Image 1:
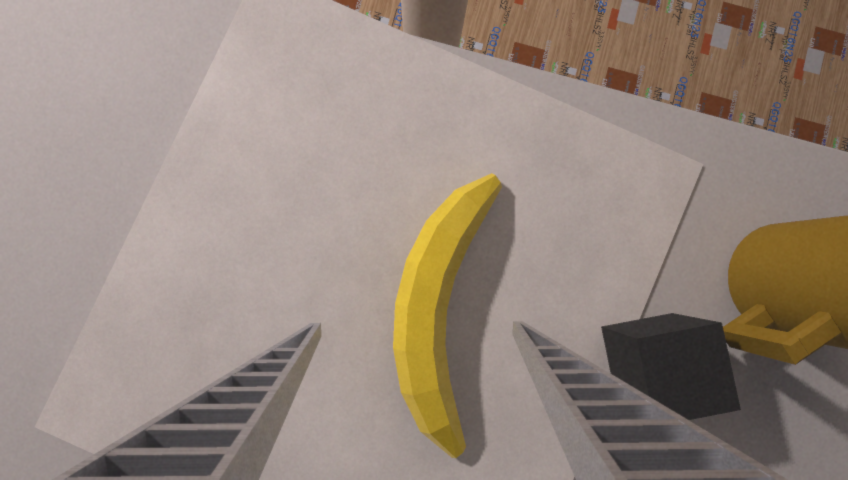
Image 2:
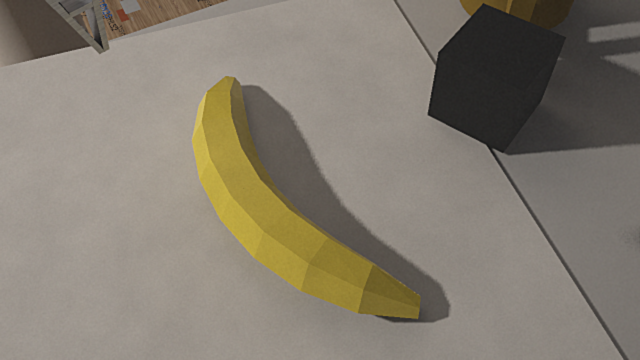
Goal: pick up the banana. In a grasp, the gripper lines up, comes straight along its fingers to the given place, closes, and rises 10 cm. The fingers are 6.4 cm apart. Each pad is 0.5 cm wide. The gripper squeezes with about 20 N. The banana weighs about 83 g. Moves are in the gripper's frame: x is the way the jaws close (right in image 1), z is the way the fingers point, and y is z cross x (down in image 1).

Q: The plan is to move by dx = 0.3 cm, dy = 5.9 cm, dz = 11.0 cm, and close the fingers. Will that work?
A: Yes

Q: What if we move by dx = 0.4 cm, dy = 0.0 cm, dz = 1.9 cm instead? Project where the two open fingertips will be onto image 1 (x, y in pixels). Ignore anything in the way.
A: (343, 308) and (513, 307)

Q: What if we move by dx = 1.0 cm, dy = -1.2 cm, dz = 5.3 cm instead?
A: (368, 255) and (511, 255)
